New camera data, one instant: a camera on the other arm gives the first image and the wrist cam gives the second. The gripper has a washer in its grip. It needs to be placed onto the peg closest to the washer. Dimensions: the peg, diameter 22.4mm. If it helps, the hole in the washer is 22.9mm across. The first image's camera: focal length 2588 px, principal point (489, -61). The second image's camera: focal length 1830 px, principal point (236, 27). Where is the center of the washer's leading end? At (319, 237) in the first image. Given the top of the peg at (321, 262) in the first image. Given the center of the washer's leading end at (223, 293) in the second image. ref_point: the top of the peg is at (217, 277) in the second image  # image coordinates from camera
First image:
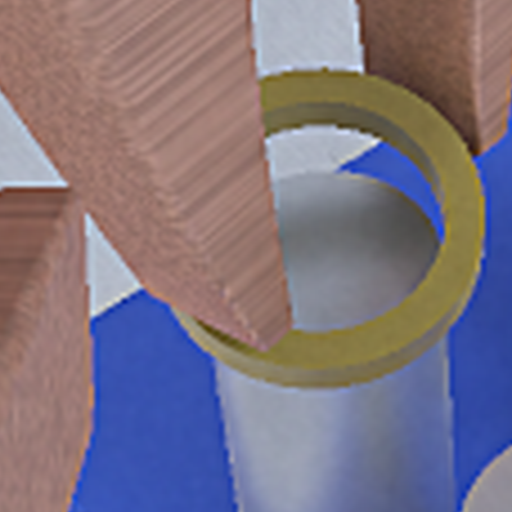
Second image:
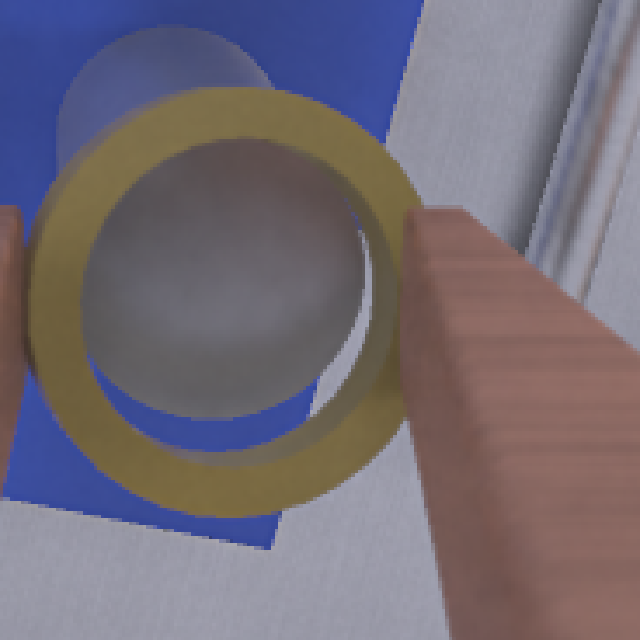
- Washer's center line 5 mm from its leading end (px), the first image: (318, 213)
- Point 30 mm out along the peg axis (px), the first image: (297, 41)
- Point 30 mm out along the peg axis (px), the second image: (272, 439)
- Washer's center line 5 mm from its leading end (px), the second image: (242, 301)
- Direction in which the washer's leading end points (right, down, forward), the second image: [-0.27, 0.02, 0.96]
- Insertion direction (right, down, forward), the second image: [-0.12, -0.18, 0.98]
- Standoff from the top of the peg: 4 mm
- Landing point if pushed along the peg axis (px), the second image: (217, 276)
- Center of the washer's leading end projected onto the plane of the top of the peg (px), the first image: (321, 263)
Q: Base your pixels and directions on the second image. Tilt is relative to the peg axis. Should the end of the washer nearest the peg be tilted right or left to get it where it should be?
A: right
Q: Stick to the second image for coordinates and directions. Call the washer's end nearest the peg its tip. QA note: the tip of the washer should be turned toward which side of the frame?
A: Right
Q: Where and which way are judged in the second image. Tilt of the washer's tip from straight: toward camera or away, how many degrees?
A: Away, 8.1°
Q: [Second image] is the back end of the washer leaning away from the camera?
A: no
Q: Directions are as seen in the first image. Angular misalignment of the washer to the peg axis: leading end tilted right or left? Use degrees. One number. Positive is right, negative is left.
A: -1.9
